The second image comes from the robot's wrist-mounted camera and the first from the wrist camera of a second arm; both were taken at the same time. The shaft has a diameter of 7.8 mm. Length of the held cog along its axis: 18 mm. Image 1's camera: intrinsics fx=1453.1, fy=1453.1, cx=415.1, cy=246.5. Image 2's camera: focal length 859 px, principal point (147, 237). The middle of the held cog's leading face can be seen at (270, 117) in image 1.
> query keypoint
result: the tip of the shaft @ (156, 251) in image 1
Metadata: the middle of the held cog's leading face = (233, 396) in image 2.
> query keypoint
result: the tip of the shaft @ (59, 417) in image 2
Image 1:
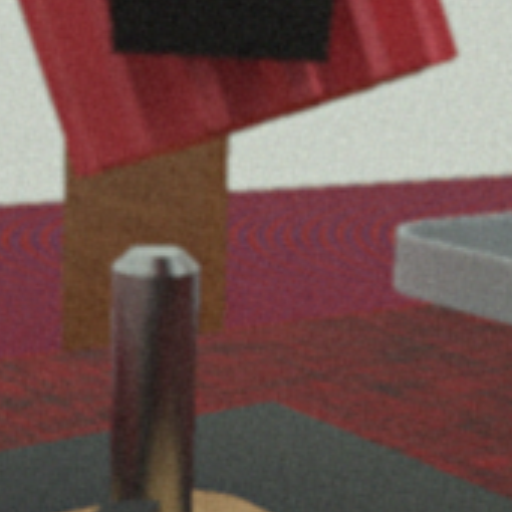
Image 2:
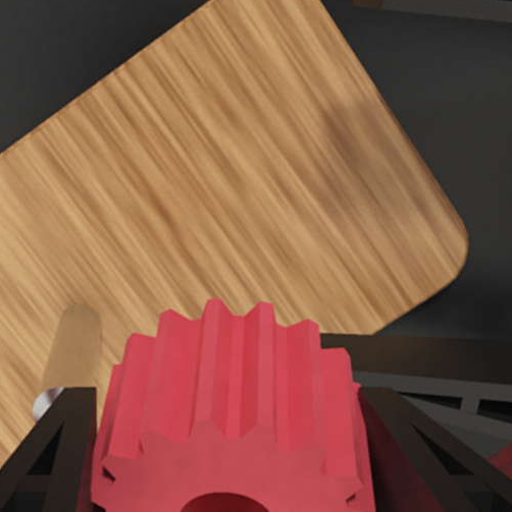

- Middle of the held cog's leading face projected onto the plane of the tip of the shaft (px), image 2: (223, 351)
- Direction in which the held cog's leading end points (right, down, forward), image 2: [0.12, -0.55, 0.82]
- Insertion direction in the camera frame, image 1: [-0.05, 0.98, 0.18]

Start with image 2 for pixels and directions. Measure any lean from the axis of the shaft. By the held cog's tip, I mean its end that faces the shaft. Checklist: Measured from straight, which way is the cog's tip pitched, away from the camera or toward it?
The tip is pitched 20.1° toward the camera.

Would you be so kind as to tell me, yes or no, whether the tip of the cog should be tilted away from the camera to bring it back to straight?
Yes
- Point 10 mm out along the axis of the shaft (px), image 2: (51, 452)
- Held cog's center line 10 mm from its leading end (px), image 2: (229, 460)
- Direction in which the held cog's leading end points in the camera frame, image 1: [0.30, 0.95, 0.08]
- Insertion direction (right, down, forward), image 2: [0.00, -0.24, 0.97]

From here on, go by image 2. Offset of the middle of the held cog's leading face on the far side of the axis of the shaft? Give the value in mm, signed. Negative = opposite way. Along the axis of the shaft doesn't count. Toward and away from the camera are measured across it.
-10.3

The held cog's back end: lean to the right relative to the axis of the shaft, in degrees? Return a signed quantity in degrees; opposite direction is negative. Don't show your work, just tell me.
-6.5

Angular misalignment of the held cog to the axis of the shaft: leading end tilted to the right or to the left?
Right
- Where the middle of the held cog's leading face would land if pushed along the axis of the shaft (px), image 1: (263, 309)

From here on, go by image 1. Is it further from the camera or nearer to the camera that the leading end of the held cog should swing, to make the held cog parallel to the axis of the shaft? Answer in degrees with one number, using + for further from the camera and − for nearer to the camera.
+8.2

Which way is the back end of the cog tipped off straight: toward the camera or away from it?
The back end is tipped away from the camera.
